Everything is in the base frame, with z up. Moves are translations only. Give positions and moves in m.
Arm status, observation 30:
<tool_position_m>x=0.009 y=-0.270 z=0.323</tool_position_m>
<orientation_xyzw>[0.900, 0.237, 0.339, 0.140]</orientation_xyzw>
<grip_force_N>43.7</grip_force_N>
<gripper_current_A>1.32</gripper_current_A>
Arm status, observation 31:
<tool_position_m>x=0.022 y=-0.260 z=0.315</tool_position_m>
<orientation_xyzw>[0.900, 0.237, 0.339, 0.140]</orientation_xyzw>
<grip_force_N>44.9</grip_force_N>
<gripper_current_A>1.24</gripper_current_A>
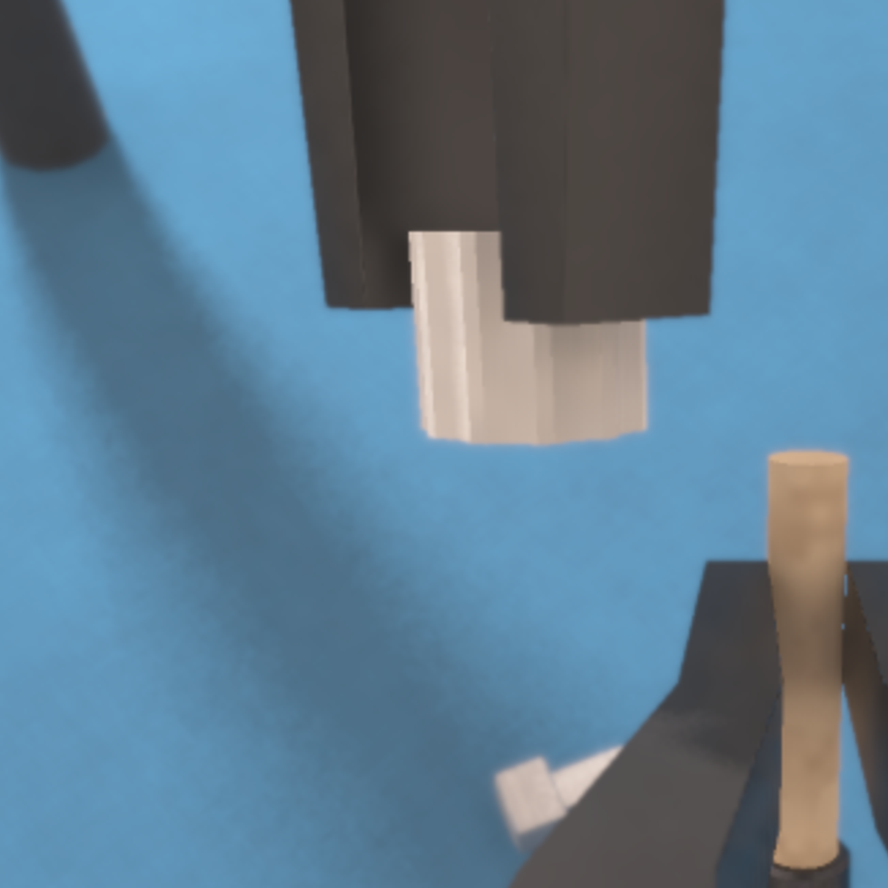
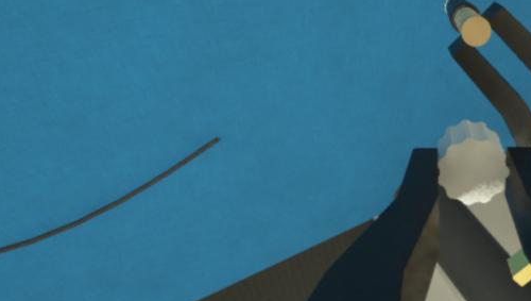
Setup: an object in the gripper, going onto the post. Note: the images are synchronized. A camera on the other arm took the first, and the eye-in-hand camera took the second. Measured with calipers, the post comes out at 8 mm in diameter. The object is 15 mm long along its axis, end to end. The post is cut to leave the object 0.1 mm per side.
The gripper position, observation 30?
x=0.009 y=-0.270 z=0.323
